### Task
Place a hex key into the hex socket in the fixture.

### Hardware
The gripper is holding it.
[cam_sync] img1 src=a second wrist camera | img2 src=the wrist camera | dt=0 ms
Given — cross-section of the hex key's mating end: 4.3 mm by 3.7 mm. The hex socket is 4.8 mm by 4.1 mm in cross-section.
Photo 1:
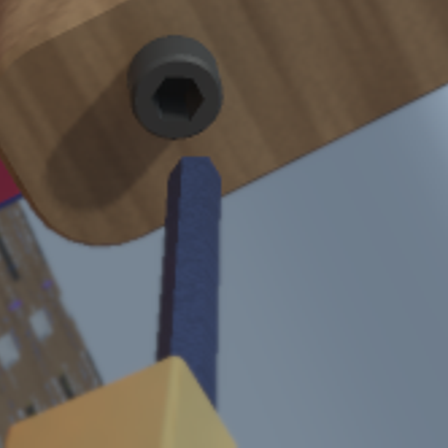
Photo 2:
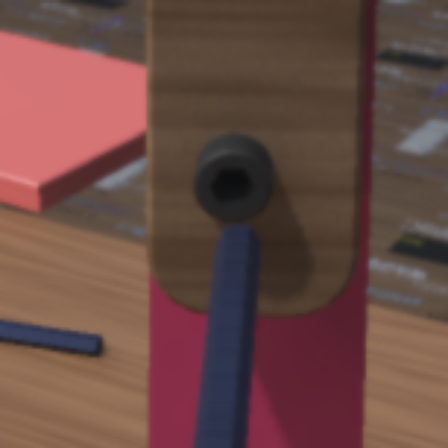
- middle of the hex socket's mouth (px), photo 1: (177, 99)
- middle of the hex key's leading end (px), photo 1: (194, 175)
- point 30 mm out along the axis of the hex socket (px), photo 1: (217, 283)
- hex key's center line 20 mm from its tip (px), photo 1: (188, 324)
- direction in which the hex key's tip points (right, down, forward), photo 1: [0.00, -0.34, 0.94]
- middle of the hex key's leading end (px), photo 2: (239, 240)
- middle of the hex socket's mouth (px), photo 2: (232, 187)
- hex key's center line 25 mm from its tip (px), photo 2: (222, 418)
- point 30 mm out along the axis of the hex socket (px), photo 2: (214, 336)
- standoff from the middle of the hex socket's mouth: 11.5 mm
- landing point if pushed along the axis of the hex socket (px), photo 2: (244, 190)
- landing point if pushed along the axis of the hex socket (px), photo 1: (181, 111)
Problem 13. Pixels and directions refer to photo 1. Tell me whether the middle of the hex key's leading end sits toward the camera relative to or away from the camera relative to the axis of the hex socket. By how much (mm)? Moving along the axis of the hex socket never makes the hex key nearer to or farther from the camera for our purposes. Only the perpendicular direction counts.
away, 1.2 mm
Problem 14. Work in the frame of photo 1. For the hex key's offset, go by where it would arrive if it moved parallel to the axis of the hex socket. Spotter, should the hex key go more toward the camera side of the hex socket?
Yes
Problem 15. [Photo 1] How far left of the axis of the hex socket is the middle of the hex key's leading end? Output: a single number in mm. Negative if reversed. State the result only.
-0.1
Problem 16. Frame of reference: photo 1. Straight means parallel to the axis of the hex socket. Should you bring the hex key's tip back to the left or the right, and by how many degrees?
The left, 8°
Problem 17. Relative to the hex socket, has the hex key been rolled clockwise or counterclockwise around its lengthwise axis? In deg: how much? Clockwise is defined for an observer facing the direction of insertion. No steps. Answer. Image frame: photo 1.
counterclockwise, 1 degree
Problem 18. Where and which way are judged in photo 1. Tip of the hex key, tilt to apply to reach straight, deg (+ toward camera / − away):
-2°
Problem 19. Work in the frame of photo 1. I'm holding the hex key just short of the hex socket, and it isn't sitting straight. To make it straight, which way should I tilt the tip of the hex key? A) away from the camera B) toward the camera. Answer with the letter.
A
